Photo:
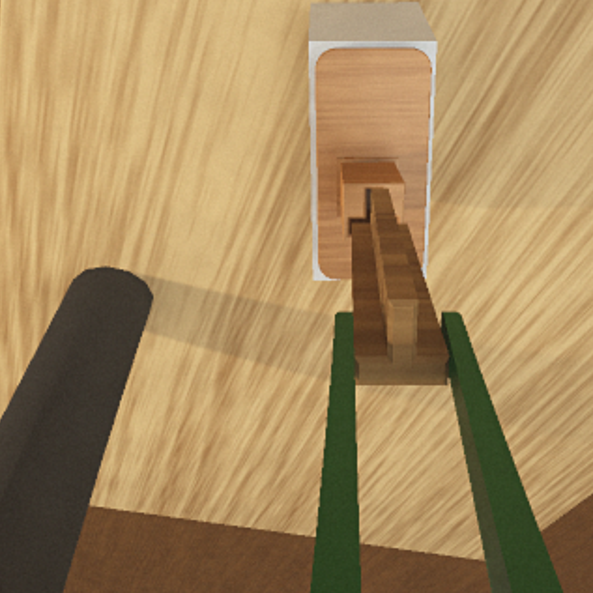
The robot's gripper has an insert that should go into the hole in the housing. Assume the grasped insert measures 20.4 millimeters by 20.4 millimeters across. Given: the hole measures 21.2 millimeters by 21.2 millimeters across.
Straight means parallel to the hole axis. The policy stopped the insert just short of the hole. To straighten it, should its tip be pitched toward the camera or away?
Its tip should be pitched toward the camera.
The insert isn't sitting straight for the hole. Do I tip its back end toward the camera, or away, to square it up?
Away
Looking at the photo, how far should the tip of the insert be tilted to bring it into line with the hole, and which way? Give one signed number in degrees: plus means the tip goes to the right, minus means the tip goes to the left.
-2.0°
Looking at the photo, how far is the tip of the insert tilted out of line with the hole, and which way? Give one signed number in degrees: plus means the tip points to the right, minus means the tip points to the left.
2.0°
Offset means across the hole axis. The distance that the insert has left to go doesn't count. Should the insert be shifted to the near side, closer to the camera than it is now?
No
